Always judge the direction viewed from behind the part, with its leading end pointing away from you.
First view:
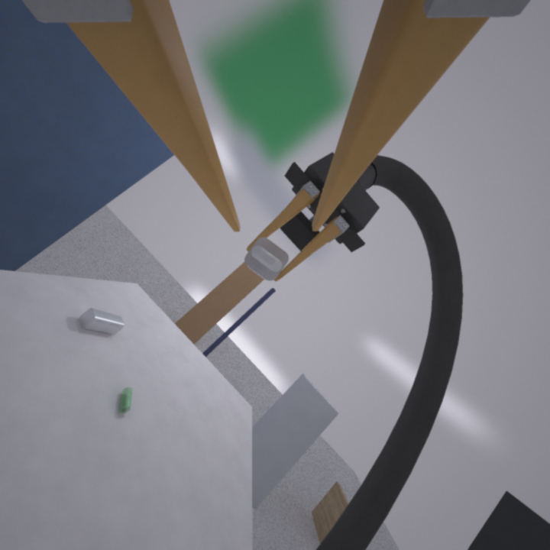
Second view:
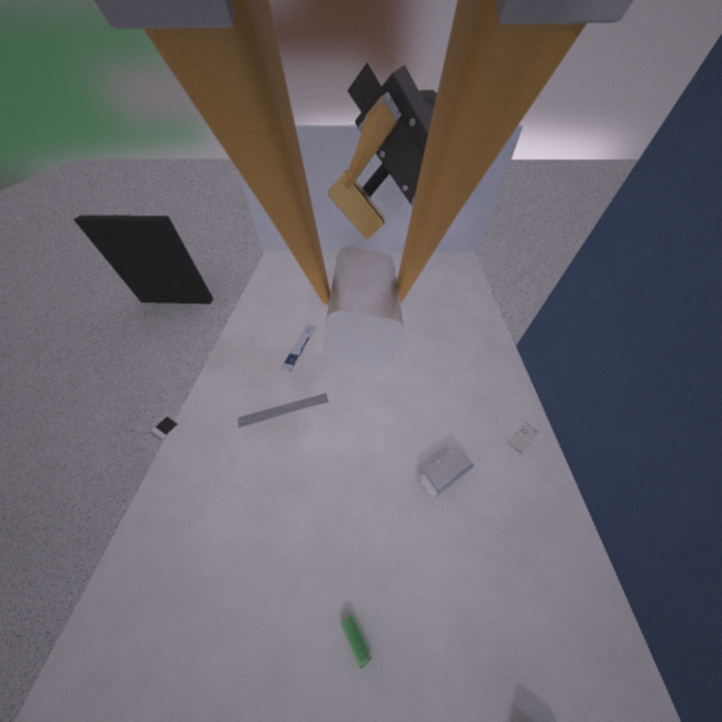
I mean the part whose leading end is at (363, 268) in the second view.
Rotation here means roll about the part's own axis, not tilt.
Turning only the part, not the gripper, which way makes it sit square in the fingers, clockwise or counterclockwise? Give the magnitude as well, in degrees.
Counterclockwise, 11 degrees
